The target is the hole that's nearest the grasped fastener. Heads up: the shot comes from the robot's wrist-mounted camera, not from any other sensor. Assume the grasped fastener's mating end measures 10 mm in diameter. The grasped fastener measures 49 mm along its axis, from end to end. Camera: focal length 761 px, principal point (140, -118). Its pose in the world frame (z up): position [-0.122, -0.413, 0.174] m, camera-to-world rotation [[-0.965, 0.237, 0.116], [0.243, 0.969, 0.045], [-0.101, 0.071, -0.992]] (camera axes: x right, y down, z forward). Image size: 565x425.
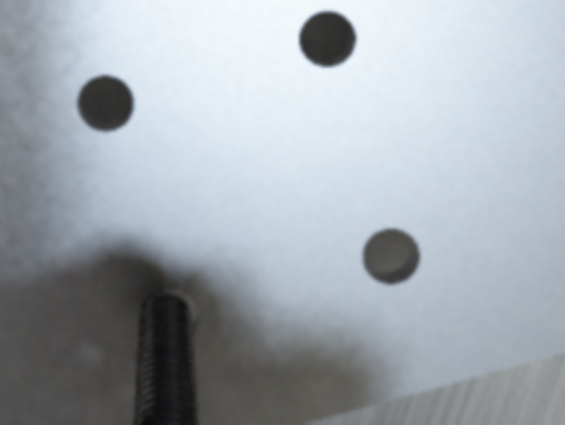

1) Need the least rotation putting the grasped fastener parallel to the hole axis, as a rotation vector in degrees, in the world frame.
[0, -1, 0]

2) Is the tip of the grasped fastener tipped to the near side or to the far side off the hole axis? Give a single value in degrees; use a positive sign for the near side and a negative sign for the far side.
0

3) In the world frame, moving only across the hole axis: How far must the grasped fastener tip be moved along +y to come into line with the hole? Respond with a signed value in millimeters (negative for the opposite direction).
+0.7

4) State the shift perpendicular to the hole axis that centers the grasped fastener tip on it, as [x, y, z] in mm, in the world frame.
[-1.0, 0.7, -0.1]

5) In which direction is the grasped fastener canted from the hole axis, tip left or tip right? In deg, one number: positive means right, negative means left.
+1

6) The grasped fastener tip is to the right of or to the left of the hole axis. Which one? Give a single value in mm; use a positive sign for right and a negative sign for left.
-1.1

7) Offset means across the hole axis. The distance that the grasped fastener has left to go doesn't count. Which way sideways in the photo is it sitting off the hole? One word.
left

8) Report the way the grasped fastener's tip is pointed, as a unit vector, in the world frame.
[0.07, 0.00, -1.00]

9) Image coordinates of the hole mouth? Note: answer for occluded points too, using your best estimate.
(171, 318)

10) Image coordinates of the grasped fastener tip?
(165, 316)

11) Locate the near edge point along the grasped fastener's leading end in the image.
(164, 291)

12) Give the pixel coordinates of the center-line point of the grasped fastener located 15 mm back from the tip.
(165, 373)

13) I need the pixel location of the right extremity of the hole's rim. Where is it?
(200, 317)

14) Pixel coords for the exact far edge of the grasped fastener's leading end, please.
(166, 341)

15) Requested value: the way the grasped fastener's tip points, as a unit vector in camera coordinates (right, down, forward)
[0.03, -0.06, 1.00]

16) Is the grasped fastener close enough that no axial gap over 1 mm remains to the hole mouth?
yes

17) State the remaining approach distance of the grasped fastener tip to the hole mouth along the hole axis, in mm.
0.2 mm

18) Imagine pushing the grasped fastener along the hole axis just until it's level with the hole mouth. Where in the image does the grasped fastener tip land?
(165, 315)
